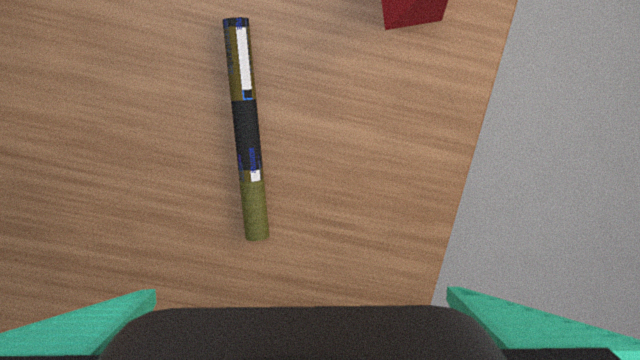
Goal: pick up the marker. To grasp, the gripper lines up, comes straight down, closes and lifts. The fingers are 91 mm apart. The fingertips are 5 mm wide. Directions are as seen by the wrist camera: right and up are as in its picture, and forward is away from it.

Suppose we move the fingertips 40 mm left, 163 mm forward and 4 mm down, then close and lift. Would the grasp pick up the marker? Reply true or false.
false
